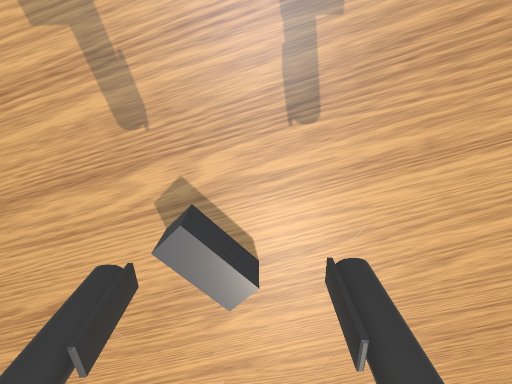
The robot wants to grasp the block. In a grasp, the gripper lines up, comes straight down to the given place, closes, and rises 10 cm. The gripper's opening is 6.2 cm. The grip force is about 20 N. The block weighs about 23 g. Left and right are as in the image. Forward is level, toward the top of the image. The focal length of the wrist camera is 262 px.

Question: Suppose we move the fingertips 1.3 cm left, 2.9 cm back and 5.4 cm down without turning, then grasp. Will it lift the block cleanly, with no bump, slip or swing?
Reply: Yes.

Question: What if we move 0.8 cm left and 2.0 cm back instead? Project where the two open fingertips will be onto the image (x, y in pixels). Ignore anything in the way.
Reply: (123, 320) and (297, 315)

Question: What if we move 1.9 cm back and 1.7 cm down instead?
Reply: (161, 284) and (310, 280)
